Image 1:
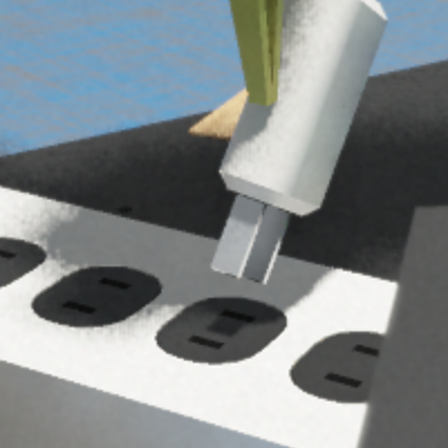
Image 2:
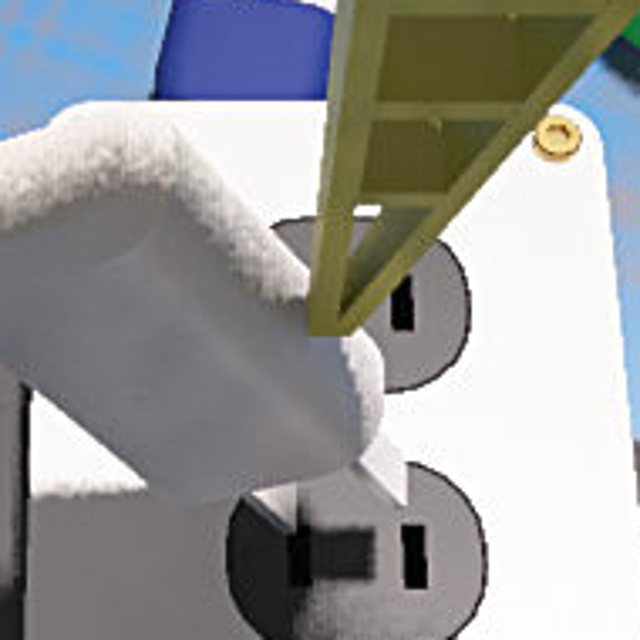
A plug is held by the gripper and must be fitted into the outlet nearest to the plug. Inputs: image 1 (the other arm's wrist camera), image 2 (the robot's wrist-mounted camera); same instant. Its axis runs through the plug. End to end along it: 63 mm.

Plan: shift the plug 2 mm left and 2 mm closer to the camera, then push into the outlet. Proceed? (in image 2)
No. That move goes the wrong way. Tilt the plug's tail end 30.3° right, pivoting on its tip. Move the plug 2 mm right and 2 mm closer to the camera. Then push it straight in.

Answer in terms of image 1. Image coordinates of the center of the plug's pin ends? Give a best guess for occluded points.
x=238, y=276

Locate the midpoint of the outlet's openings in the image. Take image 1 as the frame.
x=222, y=328

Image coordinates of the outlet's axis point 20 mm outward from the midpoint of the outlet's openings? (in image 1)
x=221, y=240

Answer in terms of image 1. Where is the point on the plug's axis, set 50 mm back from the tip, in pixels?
x=323, y=46

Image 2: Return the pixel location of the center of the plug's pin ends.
x=345, y=495

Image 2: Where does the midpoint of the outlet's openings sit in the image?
x=357, y=555

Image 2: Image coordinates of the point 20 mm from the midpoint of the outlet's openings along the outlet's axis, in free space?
x=371, y=491

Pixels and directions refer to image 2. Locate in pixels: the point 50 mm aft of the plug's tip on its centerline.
x=100, y=262

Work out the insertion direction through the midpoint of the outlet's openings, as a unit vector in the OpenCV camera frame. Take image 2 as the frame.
[0.00, 0.44, 0.90]

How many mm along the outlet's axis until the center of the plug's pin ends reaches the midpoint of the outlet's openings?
12 mm

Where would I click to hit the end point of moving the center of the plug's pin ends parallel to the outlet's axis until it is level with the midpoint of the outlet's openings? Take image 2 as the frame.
x=338, y=533

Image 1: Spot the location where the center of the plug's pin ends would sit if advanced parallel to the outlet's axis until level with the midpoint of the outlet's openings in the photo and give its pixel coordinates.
x=238, y=327

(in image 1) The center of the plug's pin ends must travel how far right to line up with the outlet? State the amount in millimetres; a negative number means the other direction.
-3

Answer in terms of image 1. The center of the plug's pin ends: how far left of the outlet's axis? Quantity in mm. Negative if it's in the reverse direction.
-3
